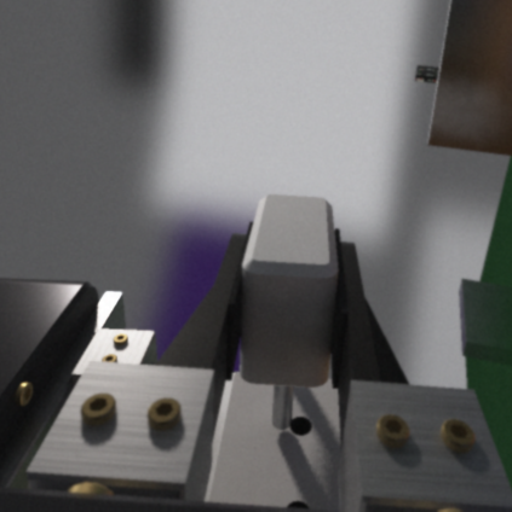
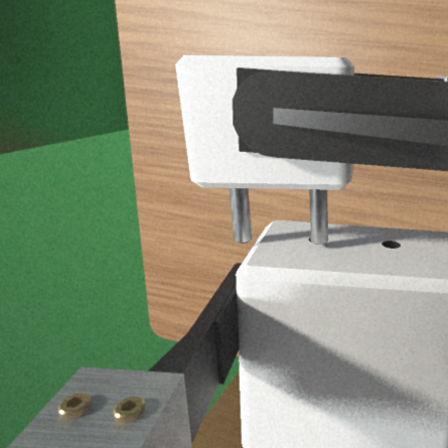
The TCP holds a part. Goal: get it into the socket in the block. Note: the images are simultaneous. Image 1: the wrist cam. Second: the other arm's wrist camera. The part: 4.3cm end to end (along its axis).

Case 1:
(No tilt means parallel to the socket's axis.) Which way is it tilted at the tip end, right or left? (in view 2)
right
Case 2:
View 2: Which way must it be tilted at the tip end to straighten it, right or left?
left
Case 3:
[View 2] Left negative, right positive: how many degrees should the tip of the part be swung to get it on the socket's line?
-3°
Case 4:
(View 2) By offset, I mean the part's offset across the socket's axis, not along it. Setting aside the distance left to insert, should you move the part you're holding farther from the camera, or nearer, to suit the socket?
Farther
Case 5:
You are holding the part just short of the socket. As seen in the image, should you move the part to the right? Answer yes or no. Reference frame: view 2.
Yes
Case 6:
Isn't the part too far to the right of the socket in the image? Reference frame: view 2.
No
